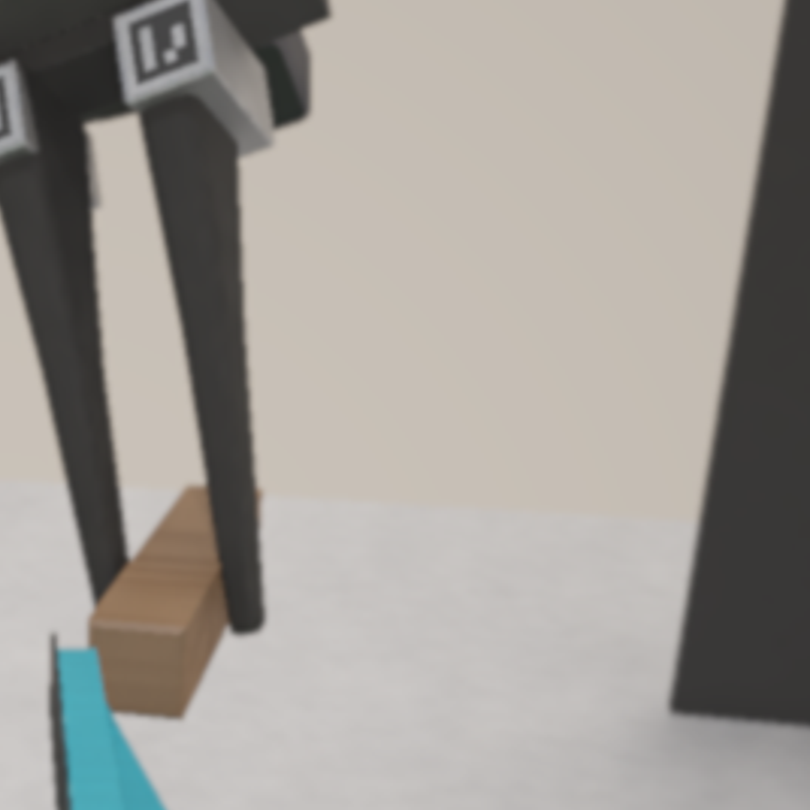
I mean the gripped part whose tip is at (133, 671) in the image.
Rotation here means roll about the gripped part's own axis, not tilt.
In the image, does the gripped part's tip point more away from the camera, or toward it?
toward
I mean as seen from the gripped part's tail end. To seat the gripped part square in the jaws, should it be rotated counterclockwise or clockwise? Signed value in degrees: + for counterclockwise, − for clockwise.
-18
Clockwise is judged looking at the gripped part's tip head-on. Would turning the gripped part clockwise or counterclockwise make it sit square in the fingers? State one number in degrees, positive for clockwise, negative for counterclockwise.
-18
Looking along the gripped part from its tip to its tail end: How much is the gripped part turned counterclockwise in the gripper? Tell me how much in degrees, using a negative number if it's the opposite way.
-18
